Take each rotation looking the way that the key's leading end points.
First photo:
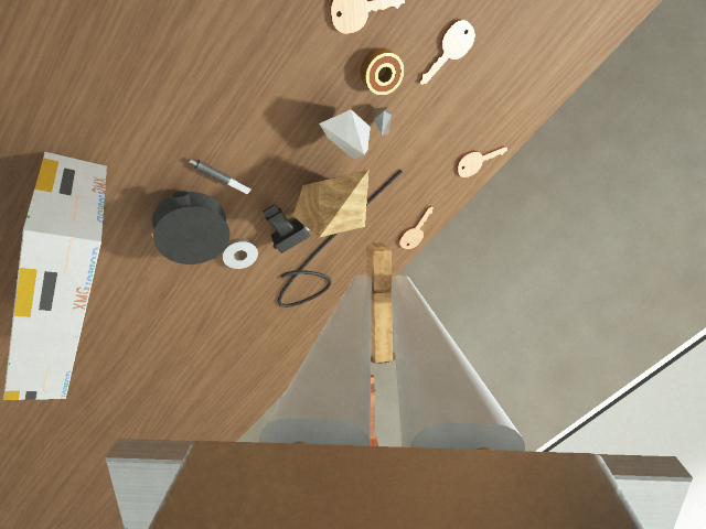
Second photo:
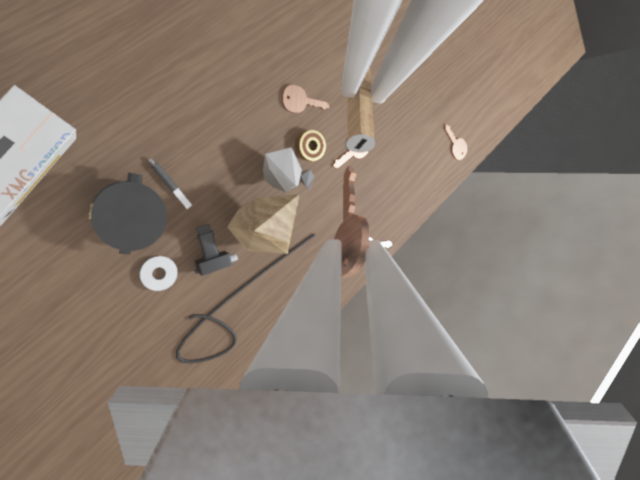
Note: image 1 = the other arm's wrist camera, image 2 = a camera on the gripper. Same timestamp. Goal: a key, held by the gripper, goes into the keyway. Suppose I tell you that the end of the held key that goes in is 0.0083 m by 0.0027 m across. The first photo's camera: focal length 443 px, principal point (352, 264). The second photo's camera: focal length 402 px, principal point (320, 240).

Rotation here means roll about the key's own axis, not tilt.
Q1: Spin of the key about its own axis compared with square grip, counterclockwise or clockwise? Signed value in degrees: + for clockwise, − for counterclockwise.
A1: 28.4
